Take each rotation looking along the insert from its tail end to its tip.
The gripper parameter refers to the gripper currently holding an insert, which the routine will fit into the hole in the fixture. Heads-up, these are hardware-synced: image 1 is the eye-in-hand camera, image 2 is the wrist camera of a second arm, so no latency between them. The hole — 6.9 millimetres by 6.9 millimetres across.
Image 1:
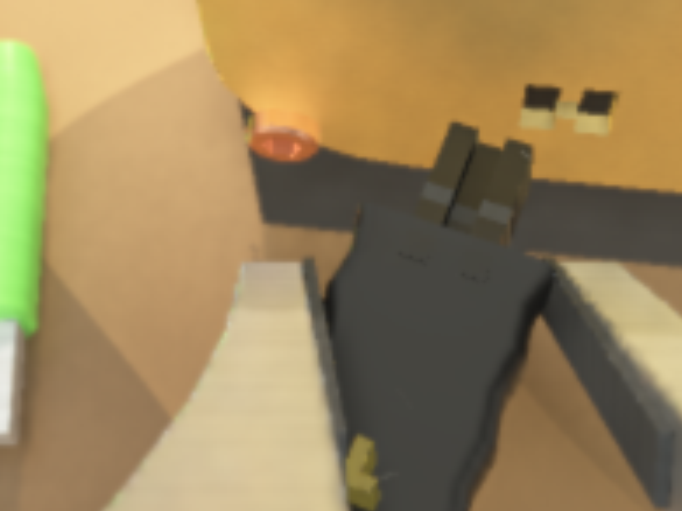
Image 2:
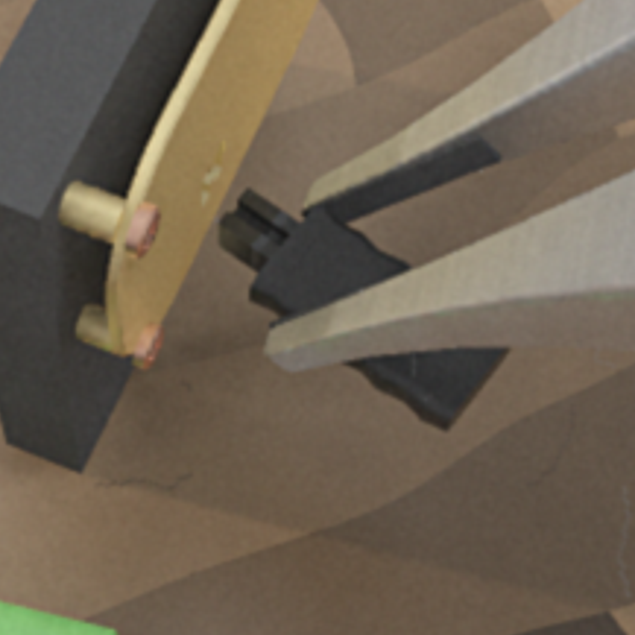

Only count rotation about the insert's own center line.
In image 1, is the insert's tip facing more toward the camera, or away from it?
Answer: away
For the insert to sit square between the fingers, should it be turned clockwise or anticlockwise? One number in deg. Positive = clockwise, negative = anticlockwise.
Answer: 8
